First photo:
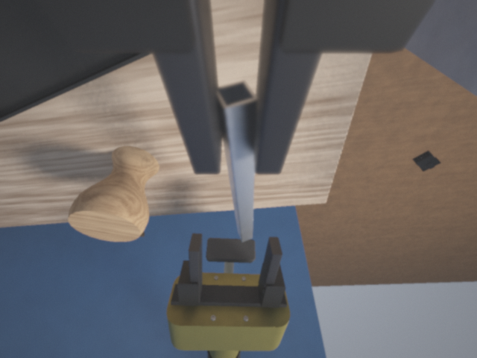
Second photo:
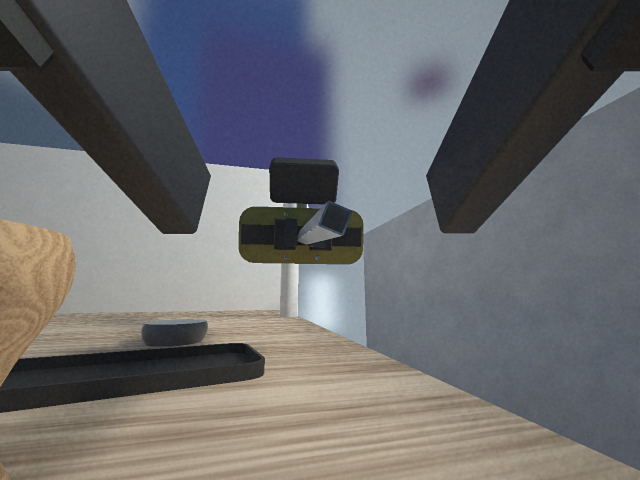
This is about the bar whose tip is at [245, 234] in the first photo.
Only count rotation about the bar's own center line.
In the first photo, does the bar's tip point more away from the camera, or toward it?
away

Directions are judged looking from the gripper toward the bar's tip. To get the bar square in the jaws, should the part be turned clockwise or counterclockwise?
clockwise
